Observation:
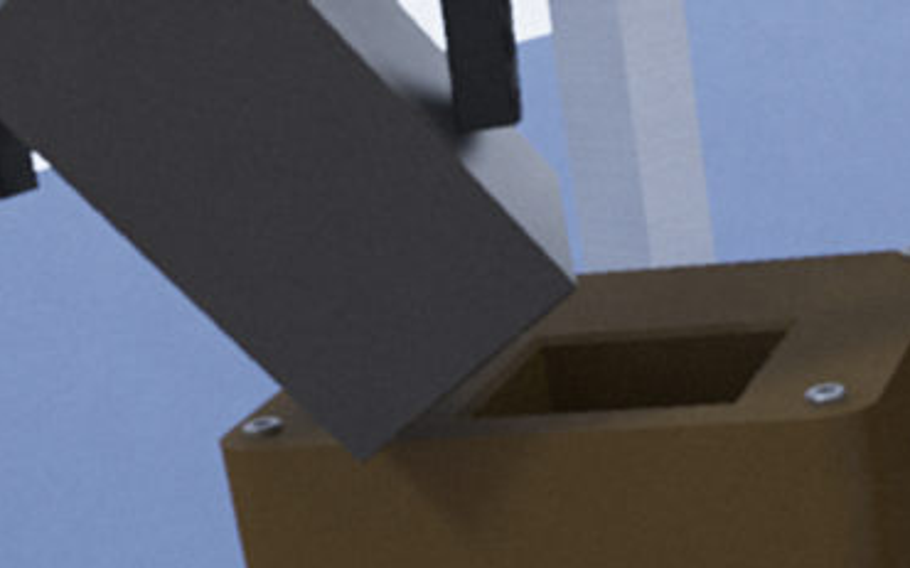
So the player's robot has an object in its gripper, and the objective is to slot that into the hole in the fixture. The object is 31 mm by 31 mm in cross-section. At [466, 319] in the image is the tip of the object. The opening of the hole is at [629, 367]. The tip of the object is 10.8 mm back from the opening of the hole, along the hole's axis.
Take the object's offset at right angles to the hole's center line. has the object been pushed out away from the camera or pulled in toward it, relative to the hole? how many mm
pulled in toward the camera, 9 mm
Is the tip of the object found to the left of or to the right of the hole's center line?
left
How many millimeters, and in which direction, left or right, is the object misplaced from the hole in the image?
18 mm, left
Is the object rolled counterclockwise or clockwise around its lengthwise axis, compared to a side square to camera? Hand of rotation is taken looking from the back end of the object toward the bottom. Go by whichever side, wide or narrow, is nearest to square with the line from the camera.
clockwise
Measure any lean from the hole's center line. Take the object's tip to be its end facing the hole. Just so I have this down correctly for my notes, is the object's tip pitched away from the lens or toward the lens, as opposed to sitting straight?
Away
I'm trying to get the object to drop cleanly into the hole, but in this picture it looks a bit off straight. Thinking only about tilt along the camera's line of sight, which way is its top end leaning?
Toward the camera
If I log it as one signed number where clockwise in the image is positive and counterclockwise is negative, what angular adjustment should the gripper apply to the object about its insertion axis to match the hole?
16°
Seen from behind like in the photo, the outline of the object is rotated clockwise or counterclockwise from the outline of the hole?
counterclockwise
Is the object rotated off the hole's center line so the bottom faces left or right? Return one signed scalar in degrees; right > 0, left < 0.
33
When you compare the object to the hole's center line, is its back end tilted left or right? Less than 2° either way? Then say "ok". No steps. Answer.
left
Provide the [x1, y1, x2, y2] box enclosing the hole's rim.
[459, 321, 789, 417]
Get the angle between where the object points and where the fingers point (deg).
37
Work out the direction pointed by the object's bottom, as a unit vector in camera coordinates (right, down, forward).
[0.65, 0.61, 0.46]
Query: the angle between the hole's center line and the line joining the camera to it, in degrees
75
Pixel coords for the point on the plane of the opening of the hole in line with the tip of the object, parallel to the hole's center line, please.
[481, 411]
